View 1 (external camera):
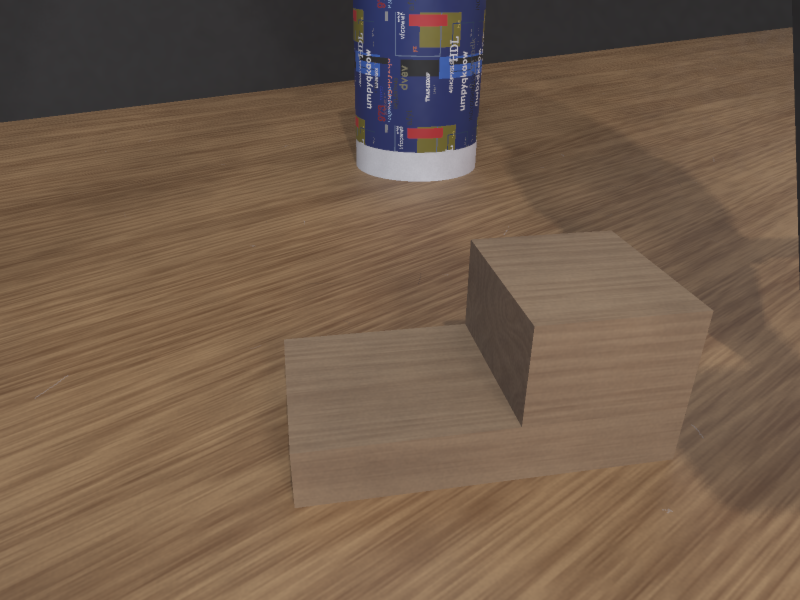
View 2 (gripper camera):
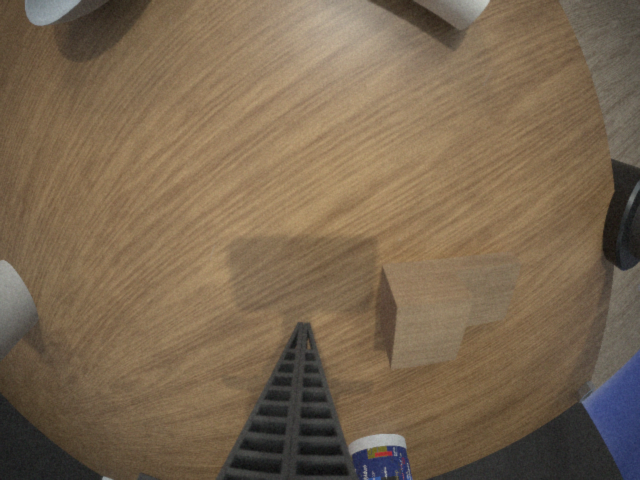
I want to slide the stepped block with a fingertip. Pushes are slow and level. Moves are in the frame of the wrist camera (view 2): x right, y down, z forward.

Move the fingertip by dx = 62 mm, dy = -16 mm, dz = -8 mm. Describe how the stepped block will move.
It slides, and turns clockwise by about 15° (seen from above).

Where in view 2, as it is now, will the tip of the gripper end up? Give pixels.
(429, 296)

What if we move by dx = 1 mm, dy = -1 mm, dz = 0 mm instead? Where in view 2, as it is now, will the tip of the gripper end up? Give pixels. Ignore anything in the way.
(305, 324)

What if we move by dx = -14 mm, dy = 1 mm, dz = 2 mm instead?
(276, 325)

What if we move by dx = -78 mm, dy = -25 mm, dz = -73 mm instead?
(63, 295)

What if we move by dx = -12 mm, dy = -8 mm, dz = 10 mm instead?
(282, 306)

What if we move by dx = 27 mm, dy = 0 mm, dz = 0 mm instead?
(355, 325)

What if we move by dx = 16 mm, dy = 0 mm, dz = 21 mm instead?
(332, 315)
